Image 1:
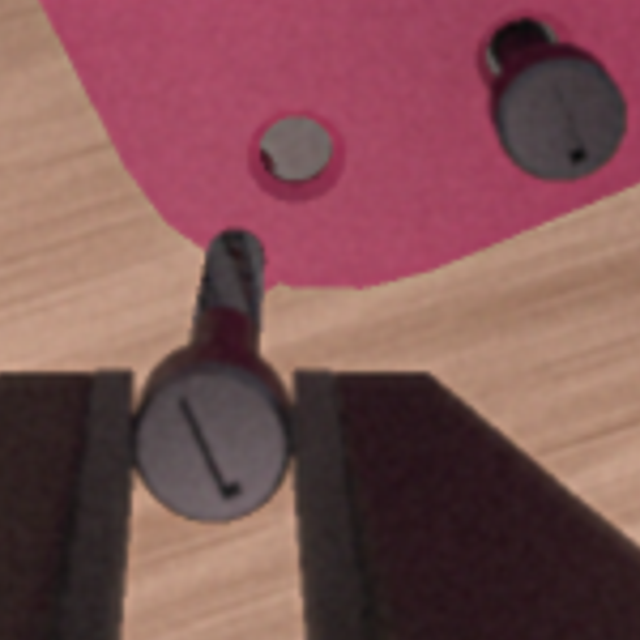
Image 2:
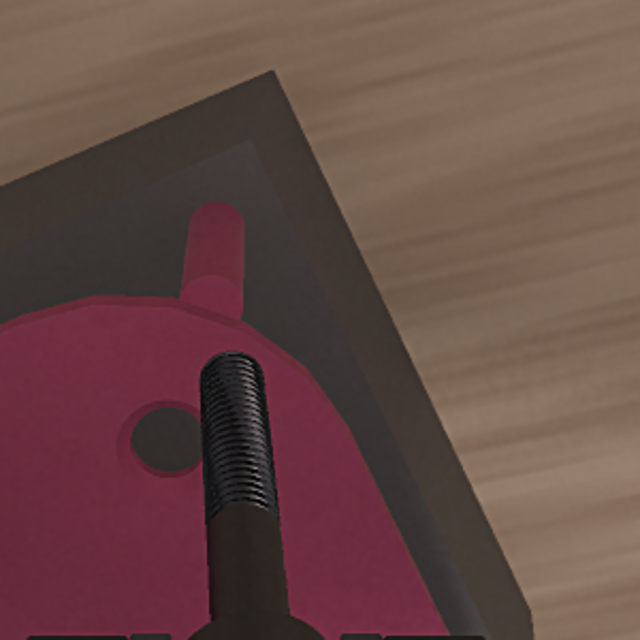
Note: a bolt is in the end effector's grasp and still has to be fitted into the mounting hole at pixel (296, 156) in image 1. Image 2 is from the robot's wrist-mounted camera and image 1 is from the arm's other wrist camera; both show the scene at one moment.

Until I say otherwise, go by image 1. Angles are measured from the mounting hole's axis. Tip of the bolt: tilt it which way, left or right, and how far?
2° to the left

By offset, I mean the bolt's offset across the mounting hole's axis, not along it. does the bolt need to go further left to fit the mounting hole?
no

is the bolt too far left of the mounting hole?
yes

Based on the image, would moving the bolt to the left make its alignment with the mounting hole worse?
Yes

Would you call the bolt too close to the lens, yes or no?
No

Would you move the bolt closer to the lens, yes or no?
Yes

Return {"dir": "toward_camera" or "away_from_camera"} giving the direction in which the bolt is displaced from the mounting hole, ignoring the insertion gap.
{"dir": "away_from_camera"}

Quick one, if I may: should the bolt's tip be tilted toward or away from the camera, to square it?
Toward

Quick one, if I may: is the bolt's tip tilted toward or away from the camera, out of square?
Away
